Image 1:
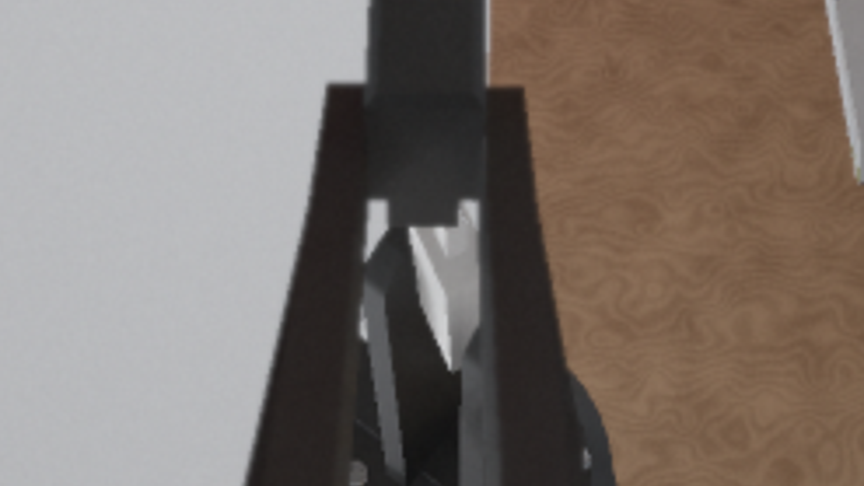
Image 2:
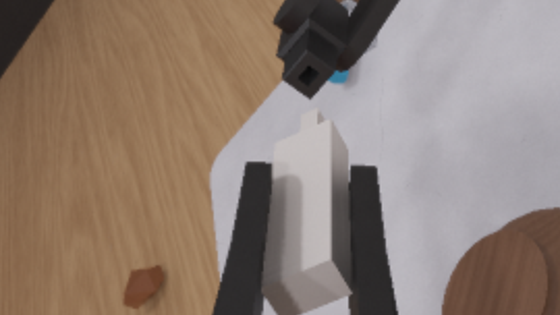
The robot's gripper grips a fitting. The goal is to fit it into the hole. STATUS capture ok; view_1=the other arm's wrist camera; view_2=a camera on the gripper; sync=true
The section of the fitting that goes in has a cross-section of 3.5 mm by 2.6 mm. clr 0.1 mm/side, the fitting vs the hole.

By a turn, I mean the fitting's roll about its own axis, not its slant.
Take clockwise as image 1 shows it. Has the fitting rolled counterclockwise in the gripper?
No
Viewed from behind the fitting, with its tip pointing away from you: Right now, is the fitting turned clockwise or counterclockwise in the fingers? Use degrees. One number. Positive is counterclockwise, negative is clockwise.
+28.8
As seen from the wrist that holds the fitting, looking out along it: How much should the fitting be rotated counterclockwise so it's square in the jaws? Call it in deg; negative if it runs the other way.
-28.8
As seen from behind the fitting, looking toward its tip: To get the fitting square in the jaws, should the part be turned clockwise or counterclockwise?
Clockwise
